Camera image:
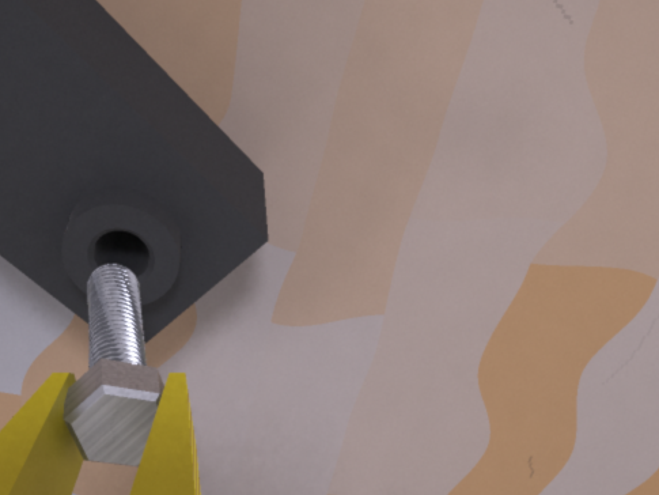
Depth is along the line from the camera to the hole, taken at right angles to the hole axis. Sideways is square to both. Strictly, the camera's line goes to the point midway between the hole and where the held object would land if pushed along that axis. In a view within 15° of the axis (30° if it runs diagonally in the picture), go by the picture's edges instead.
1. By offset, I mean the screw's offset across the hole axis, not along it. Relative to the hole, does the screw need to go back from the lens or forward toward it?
Back from the lens, 1 mm.
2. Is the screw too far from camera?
No
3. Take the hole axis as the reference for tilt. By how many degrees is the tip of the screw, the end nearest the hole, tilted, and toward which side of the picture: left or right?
6° to the left
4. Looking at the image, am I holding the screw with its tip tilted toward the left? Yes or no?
Yes
